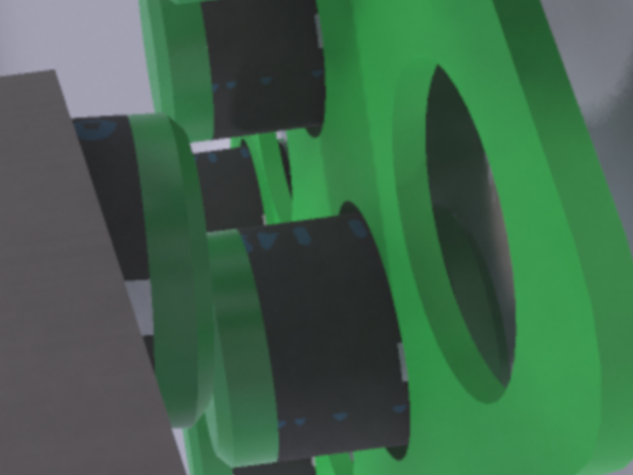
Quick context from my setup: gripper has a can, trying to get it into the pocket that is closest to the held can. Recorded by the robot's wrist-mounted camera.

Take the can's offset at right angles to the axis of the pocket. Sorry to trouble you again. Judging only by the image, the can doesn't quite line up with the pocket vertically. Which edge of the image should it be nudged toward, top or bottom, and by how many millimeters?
Top, 0.6 mm
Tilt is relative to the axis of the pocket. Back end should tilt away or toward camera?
away
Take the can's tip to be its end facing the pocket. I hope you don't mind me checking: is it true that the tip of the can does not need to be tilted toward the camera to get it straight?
No
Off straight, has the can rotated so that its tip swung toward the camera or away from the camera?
Away from the camera
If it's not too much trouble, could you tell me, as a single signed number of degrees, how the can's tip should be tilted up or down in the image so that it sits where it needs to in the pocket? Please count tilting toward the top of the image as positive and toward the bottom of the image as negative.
+3.7°
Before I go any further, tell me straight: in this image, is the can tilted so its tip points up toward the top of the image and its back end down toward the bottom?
No
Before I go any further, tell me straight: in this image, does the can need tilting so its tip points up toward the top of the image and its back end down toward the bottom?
Yes
